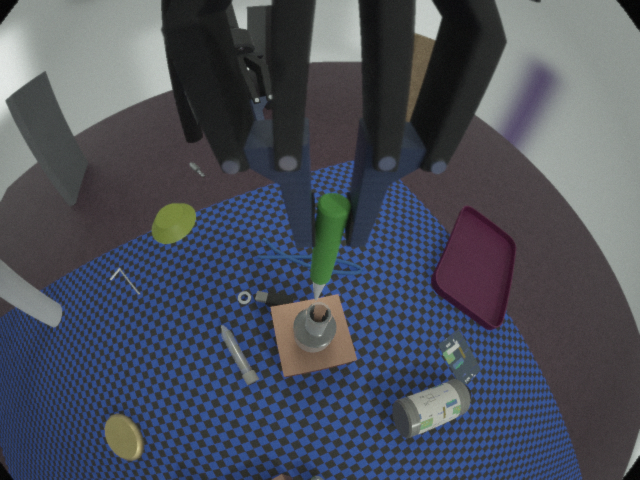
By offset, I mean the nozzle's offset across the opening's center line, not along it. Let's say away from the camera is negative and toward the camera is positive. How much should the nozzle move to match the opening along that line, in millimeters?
+4.5 mm
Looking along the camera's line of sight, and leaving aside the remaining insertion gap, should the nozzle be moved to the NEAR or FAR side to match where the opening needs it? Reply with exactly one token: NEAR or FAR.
NEAR
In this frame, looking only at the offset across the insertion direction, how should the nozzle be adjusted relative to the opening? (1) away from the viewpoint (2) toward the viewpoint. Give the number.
2
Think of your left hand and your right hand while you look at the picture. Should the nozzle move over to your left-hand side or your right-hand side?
It should move over to the right-hand side.
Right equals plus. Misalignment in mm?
-5.2 mm
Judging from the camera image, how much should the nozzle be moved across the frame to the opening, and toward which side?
5.2 mm toward the right
